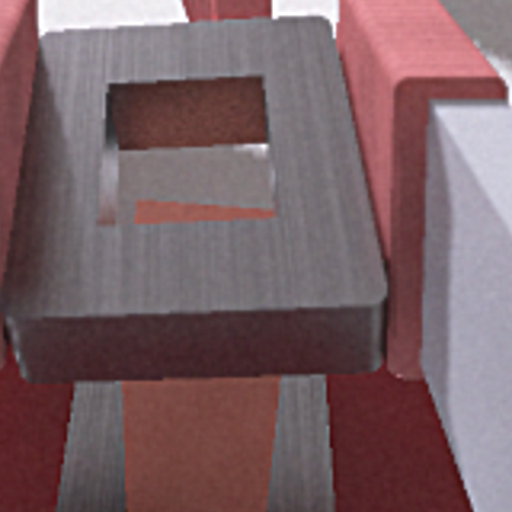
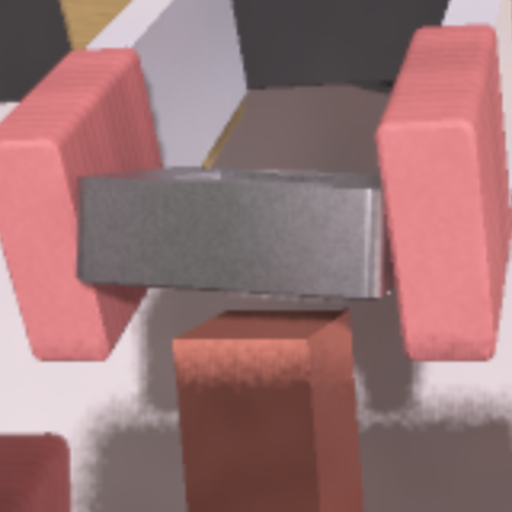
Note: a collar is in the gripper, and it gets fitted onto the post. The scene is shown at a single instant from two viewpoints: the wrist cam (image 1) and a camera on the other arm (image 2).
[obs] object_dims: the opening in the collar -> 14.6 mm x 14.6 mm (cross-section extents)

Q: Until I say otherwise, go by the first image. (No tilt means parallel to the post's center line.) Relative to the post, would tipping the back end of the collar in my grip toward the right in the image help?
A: Yes
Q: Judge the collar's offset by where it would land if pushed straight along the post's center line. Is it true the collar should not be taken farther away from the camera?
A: Yes
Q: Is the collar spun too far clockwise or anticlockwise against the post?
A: anticlockwise
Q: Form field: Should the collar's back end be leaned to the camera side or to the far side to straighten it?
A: The back end should be leaned 4° to the far side.
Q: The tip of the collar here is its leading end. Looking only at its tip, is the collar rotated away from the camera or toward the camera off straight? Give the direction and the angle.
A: Away from the camera, 4°
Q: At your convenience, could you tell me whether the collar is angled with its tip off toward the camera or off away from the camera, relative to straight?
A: Away
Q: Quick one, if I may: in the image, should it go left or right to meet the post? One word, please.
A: right
